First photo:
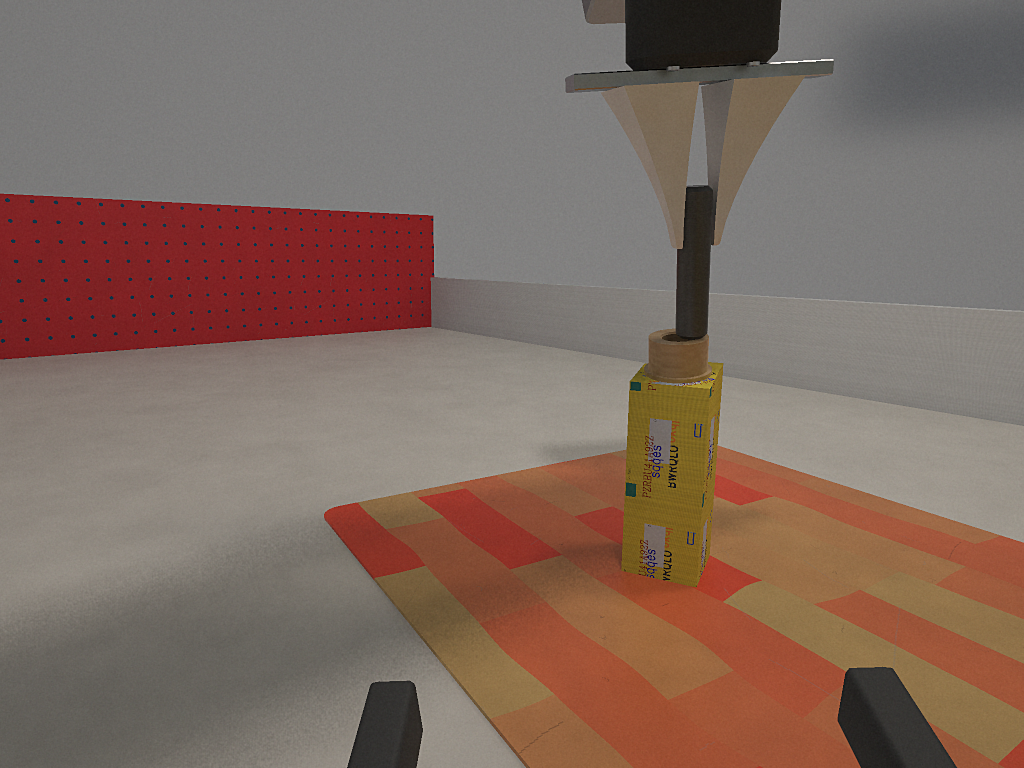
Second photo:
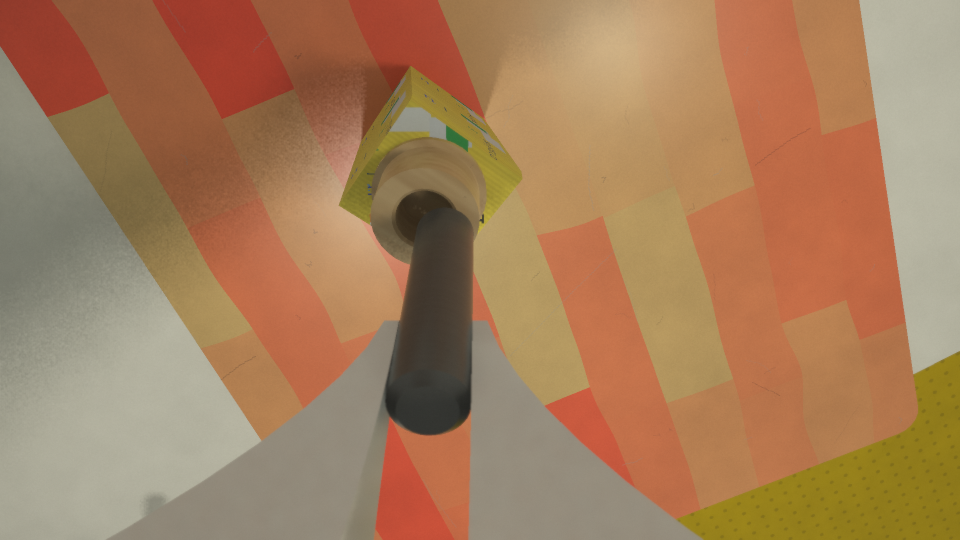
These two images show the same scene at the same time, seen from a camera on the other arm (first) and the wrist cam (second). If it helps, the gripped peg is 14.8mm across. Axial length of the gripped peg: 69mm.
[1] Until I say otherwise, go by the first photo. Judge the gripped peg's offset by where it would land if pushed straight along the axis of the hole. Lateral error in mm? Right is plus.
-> 6.0 mm
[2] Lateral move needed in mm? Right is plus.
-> -6.0 mm
